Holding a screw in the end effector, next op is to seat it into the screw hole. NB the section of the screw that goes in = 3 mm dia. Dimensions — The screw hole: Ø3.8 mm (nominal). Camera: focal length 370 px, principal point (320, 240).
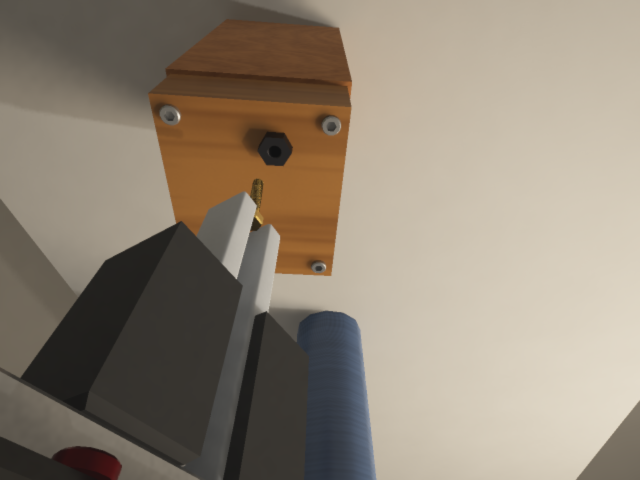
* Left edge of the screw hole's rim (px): (268, 150)
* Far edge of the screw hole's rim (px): (273, 157)
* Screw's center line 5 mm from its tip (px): (256, 193)
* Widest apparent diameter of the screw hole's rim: 13 px
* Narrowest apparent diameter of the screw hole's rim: 11 px
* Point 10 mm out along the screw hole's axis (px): (271, 167)
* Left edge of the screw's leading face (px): (252, 181)
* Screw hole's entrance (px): (274, 152)
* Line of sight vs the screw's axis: 33°

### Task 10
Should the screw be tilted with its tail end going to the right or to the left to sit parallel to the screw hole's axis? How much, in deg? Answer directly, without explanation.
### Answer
Left, 2°

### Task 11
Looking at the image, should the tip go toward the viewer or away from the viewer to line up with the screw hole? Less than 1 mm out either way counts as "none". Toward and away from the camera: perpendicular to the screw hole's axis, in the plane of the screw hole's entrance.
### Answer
Toward
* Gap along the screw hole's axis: 15.8 mm
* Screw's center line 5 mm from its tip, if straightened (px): (255, 192)
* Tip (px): (258, 182)
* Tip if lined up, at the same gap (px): (269, 178)
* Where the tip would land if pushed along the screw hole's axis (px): (265, 156)
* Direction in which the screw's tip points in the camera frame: [-0.03, -0.66, 0.75]
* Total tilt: 3°
